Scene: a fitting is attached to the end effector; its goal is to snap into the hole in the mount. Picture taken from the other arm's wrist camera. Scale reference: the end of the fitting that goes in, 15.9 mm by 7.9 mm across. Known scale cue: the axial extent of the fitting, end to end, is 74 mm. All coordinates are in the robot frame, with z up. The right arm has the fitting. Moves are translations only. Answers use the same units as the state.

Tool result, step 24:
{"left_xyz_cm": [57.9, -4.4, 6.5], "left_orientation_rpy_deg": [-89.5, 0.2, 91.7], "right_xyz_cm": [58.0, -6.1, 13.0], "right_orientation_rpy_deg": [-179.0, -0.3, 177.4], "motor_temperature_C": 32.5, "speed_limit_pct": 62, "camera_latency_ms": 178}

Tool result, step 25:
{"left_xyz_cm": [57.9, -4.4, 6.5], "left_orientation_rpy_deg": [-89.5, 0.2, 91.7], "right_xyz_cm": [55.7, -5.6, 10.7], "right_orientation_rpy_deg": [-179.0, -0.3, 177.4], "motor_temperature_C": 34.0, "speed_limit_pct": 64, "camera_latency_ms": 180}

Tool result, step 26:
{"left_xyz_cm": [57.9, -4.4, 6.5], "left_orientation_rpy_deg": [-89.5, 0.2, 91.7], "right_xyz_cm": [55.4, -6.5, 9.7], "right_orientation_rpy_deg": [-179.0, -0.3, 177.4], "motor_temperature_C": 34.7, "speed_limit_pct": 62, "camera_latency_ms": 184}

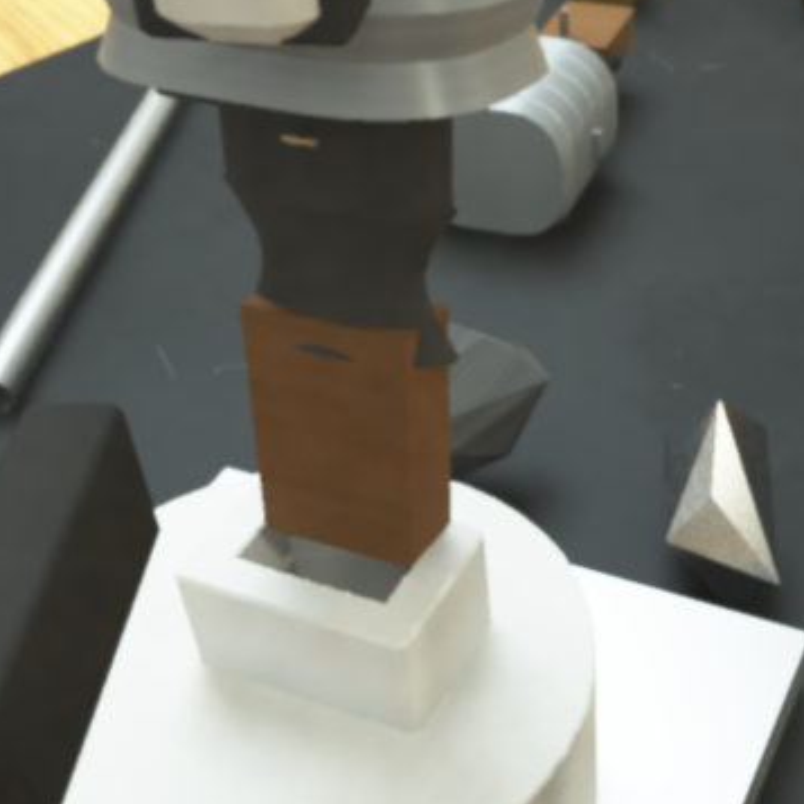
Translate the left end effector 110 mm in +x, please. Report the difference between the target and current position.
[11.0, 0.0, 0.0]
